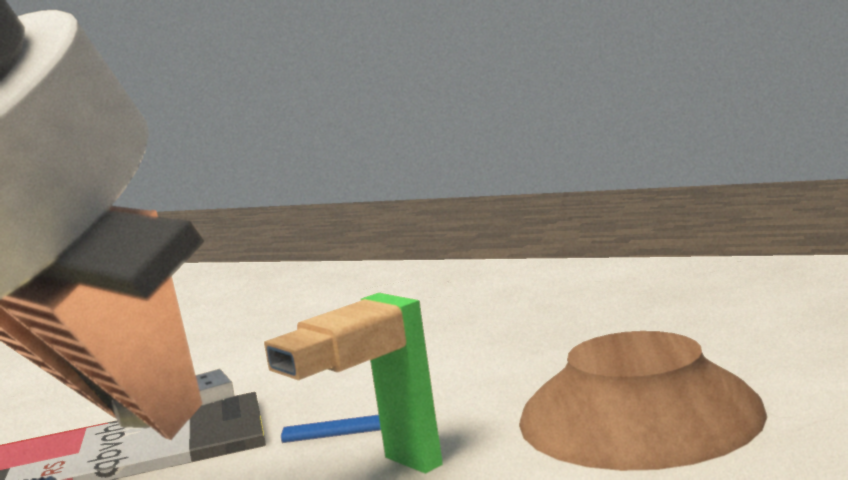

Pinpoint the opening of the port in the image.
[281, 360]
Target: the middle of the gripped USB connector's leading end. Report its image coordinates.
[227, 381]
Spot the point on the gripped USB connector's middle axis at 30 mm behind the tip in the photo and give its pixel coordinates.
[117, 413]
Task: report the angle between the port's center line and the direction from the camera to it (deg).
62 degrees
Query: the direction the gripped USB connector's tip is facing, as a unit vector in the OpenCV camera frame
[0.88, -0.21, 0.42]
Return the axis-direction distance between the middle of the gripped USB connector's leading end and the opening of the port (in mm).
17 mm
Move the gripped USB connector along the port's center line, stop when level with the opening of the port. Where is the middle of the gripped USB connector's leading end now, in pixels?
[280, 362]
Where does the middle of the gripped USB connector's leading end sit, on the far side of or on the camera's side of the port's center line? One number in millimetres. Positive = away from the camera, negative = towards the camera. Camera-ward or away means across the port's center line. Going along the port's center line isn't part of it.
1
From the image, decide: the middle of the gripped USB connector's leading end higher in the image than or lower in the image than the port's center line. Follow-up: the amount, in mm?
0 mm
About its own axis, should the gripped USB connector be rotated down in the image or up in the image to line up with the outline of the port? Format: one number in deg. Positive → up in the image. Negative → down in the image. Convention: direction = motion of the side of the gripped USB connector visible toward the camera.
3
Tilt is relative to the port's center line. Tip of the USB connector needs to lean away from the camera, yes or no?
Yes
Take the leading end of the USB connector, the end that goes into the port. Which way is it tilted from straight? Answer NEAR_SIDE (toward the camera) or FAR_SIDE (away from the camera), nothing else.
NEAR_SIDE
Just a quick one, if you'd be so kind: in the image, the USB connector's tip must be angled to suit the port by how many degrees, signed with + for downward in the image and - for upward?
-5°
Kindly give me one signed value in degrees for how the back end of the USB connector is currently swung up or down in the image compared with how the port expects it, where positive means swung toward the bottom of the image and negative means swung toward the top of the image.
-5°
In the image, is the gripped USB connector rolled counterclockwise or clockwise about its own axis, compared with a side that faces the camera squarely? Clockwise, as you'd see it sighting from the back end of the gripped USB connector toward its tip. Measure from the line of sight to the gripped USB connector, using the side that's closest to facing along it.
Clockwise
